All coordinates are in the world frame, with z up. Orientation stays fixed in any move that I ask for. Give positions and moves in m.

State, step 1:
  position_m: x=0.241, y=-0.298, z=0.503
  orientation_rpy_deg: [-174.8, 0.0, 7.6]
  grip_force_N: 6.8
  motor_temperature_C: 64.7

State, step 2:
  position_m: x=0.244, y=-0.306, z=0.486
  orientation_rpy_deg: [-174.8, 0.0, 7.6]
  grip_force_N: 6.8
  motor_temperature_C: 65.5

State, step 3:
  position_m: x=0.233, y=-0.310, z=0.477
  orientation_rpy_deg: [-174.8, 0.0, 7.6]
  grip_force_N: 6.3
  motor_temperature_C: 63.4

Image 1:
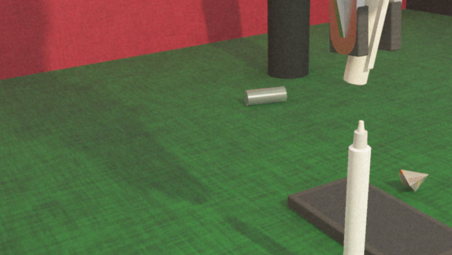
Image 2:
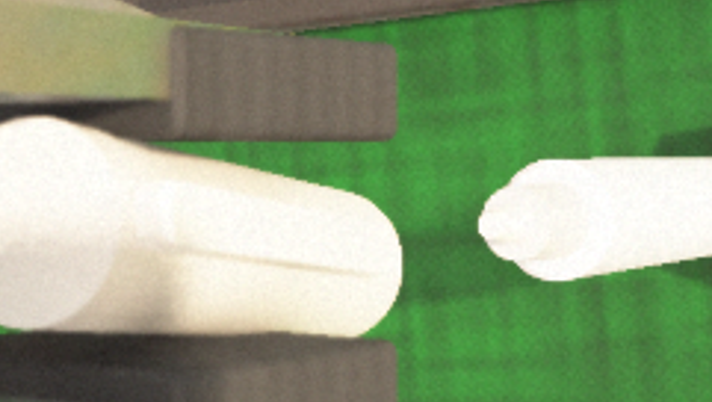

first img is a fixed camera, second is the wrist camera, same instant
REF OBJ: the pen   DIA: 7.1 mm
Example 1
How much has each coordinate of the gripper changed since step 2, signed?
x=-0.011, y=-0.004, z=-0.009
